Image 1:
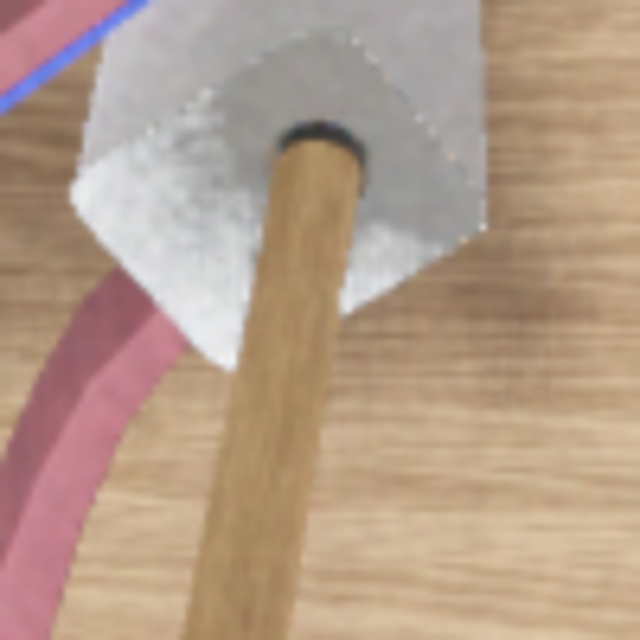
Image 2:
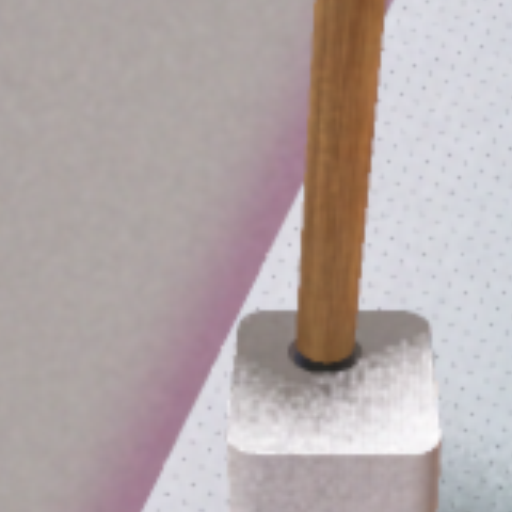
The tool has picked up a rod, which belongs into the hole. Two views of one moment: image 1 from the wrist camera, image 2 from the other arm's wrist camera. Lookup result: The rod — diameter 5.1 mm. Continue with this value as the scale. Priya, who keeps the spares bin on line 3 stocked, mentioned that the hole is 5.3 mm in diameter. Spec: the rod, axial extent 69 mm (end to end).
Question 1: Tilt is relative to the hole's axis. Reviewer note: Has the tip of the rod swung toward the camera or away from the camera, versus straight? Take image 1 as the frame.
The tip has swung 8° toward the camera.
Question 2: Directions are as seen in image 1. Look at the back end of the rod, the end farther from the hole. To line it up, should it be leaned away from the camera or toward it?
Toward it
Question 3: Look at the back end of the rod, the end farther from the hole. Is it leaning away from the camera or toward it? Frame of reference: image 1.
Away
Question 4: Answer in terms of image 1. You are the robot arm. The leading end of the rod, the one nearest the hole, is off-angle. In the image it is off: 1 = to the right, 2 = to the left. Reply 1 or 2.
1
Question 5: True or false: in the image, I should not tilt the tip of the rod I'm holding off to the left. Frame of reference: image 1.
False
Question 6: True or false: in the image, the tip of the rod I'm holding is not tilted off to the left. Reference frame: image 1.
True
